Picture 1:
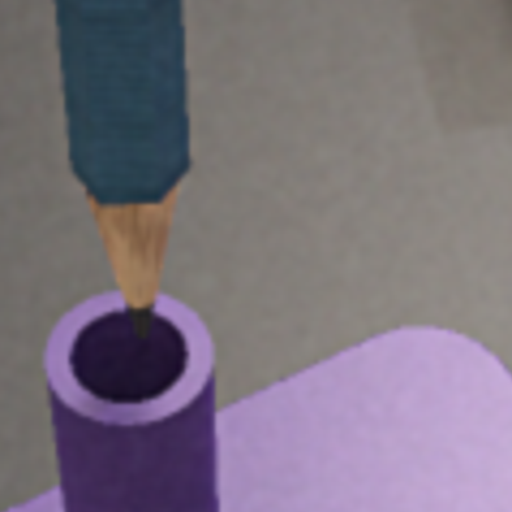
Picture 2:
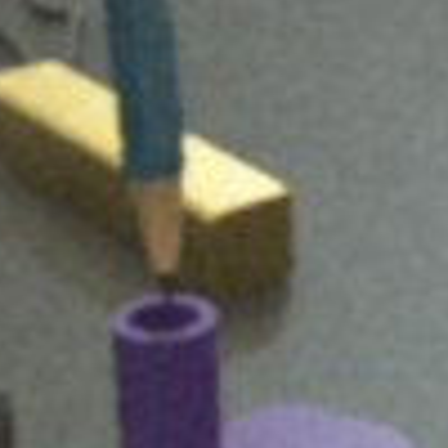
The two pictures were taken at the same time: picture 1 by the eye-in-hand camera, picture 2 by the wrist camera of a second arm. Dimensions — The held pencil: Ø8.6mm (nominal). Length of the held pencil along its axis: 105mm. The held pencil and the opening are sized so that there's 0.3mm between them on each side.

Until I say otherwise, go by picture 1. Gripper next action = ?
Swing the held pencil's back end 5° toward the viewer, pivoting on its bottom. Shift the held pencil 1.2 mm to the left and 0.7 mm toward the viewer. Then push it straight in.
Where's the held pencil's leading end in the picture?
[142, 334]
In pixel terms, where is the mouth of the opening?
[128, 355]
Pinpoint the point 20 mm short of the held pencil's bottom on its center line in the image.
[128, 139]
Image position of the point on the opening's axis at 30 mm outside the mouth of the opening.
[106, 82]
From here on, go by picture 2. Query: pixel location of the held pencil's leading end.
[168, 301]
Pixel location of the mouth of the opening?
[163, 317]
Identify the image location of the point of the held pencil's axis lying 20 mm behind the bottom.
[152, 148]
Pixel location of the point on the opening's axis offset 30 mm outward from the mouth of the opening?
[150, 91]
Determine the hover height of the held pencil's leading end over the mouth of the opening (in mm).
1.6 mm
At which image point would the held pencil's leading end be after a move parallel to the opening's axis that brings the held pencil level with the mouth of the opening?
[169, 312]
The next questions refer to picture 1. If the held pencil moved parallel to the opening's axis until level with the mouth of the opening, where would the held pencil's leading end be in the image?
[143, 347]
